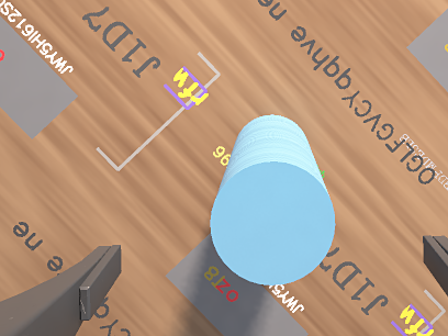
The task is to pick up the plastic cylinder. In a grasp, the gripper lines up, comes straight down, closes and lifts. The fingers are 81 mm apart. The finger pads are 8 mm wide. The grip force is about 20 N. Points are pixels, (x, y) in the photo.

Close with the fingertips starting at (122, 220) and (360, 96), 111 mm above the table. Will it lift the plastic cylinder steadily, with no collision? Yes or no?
No
